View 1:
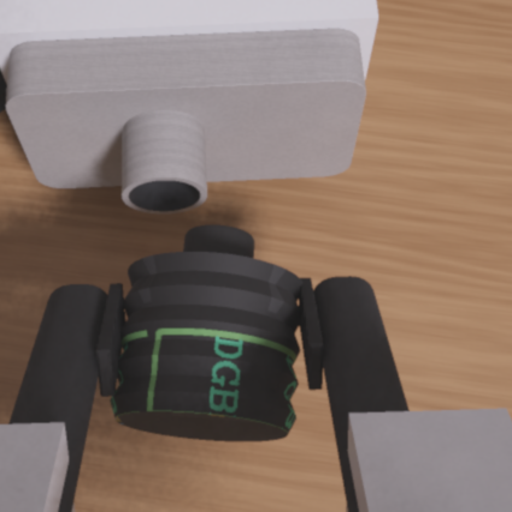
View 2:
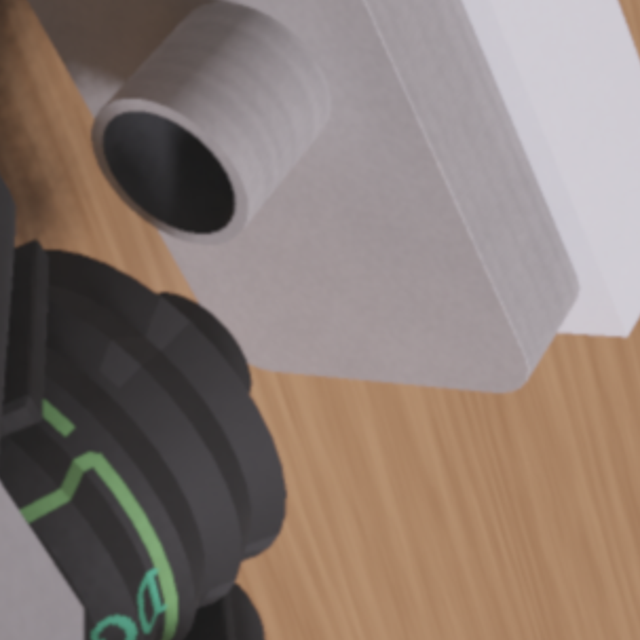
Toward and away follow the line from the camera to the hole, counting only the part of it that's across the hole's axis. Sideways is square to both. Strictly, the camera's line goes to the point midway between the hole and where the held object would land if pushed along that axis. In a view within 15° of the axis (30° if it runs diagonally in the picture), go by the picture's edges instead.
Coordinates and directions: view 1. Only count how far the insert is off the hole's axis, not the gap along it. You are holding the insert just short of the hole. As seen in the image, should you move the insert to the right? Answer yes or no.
No
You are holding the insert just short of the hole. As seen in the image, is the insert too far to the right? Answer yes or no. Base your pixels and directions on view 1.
Yes
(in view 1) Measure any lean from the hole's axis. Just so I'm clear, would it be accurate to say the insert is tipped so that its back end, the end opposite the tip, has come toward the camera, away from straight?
No
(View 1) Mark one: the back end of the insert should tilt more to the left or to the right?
right
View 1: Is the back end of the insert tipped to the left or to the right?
left
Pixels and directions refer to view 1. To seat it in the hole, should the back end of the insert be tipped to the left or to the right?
right
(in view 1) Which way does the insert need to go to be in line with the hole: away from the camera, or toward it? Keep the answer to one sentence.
It needs to go away from the camera.
